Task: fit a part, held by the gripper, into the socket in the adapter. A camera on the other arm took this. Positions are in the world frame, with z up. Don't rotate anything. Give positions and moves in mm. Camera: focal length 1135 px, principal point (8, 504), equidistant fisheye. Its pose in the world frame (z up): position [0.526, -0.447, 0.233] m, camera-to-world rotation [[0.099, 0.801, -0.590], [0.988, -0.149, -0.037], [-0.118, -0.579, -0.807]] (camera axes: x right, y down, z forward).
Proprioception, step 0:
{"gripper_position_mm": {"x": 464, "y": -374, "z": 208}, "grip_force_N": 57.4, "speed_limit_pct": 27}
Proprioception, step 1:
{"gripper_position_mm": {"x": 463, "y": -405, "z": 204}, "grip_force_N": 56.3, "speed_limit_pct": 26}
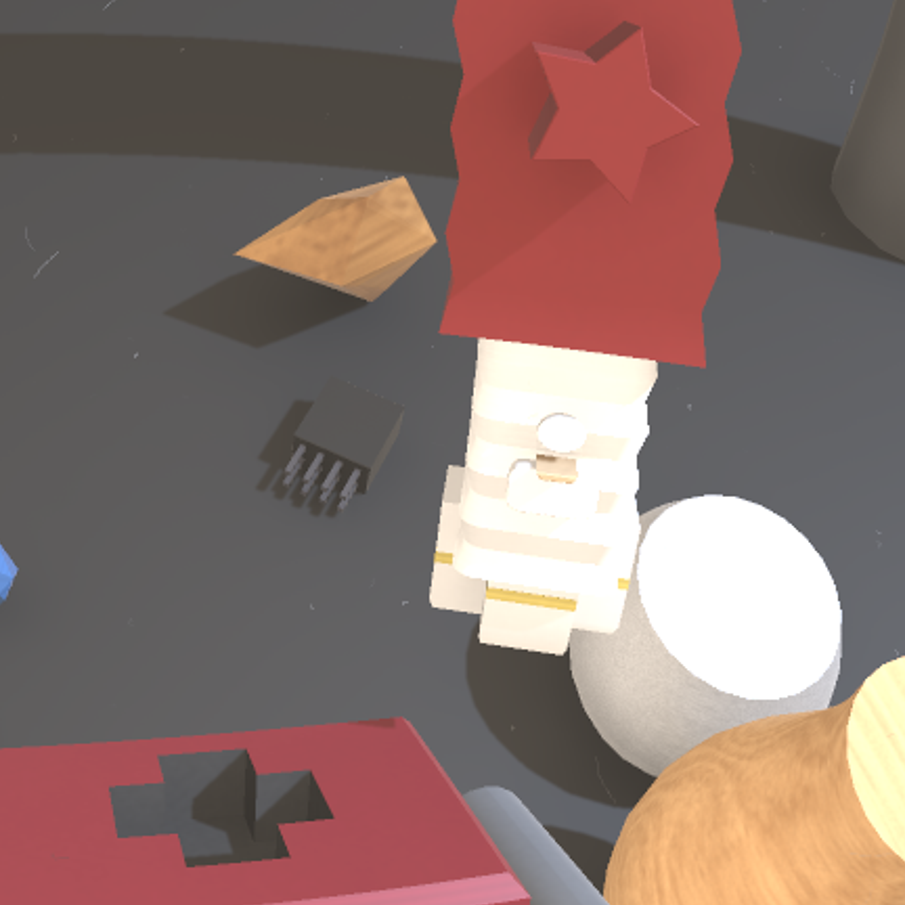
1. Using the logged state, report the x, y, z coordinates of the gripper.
{"x": 463, "y": -405, "z": 204}
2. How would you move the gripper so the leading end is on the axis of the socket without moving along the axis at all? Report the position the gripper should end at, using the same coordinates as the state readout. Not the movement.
{"x": 467, "y": -432, "z": 211}
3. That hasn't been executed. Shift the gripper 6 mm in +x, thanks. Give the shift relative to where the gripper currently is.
{"x": 6, "y": 0, "z": 0}
